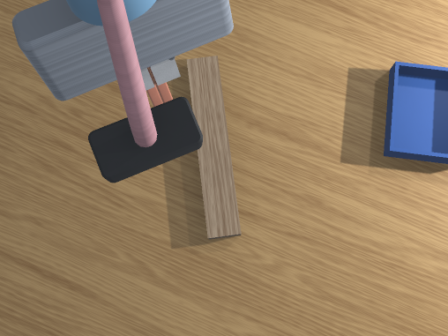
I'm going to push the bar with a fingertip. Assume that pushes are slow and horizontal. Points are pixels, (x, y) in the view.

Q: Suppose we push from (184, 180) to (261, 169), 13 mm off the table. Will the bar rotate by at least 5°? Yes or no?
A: Yes
